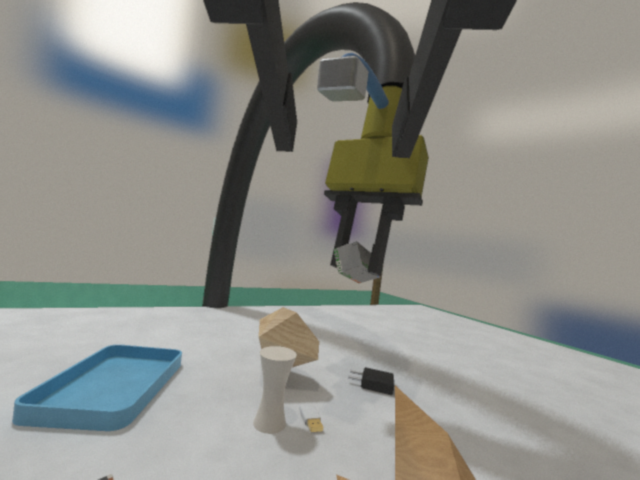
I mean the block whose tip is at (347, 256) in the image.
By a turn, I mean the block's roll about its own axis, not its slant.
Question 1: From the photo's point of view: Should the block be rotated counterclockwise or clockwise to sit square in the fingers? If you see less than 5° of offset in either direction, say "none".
clockwise
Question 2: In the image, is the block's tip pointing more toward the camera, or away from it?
toward
